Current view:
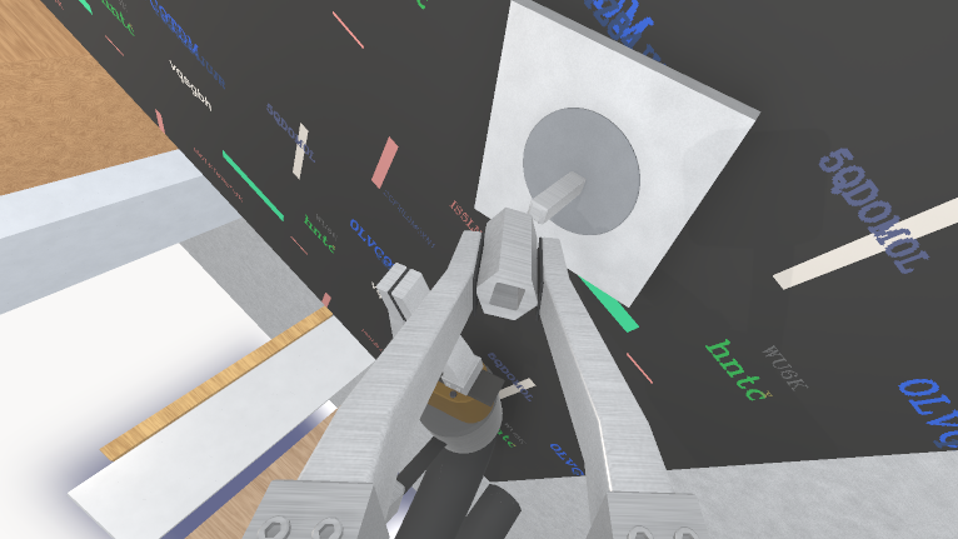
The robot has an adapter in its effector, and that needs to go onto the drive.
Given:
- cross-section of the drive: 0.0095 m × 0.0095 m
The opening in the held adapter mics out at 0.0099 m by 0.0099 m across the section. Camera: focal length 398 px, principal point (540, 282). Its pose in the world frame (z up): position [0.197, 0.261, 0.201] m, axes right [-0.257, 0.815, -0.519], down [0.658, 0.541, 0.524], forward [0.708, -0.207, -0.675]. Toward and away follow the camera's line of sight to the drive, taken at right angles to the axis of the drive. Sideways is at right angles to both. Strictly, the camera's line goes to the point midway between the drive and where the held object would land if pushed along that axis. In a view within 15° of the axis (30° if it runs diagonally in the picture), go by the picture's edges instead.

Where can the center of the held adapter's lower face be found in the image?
(512, 229)
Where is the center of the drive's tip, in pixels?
(534, 214)
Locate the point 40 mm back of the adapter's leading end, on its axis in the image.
(507, 290)
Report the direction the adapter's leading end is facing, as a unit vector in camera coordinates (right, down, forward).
[-0.02, -0.61, 0.79]
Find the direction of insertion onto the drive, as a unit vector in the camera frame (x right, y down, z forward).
[0.52, -0.52, 0.68]
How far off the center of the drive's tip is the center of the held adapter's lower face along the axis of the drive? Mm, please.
24 mm
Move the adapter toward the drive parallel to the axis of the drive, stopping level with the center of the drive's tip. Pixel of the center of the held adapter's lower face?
(541, 207)
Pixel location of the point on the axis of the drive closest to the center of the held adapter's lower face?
(505, 236)
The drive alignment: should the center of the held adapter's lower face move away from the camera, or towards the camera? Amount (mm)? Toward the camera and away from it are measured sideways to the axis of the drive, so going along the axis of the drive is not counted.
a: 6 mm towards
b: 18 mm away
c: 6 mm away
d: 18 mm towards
c
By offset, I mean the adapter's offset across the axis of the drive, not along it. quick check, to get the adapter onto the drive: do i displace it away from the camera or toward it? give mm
away from the camera, 6 mm
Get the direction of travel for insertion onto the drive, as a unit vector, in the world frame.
[0.00, 0.00, -1.00]
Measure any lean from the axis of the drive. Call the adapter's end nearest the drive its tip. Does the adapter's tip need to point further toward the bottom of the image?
Yes
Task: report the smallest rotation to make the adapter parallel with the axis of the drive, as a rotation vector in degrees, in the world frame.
[31, 10, 0]
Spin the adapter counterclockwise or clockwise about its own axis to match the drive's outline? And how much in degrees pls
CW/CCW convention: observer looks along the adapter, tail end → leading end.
Counterclockwise, 1°
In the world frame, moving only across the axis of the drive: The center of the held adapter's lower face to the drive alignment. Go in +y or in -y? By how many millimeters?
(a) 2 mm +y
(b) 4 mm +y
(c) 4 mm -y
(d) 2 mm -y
d
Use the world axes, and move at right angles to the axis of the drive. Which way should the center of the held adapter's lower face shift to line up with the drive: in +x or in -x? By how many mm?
+x, 5 mm
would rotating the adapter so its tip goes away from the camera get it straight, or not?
no
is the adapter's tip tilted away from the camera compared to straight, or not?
yes
